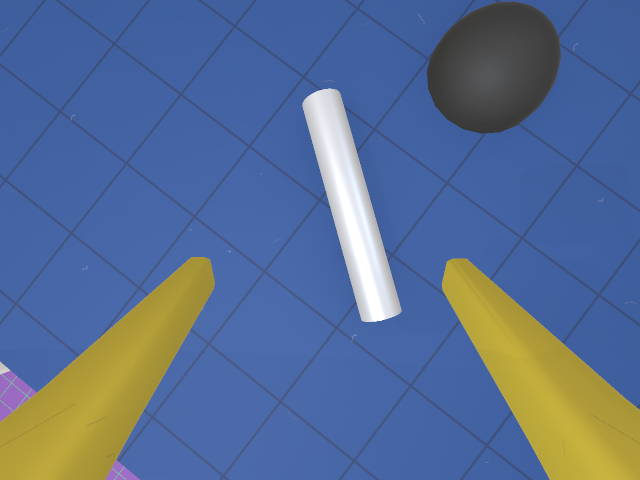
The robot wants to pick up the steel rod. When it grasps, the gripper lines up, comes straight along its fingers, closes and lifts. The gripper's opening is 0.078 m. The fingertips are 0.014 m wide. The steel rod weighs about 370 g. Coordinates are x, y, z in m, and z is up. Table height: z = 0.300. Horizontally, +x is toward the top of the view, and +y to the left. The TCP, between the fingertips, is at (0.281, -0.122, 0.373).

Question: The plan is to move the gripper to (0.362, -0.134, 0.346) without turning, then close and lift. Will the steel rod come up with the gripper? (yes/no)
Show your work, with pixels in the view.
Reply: Open fingertips: (264, 83) and (443, 82)
Their height above the table: 0.046 m
Way in: clear.
Between the pads: nothing. They close 0.024 m short of it.
Answer: no

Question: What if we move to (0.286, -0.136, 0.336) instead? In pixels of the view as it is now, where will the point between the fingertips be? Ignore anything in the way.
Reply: (358, 256)

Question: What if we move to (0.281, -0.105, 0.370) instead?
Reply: (278, 273)
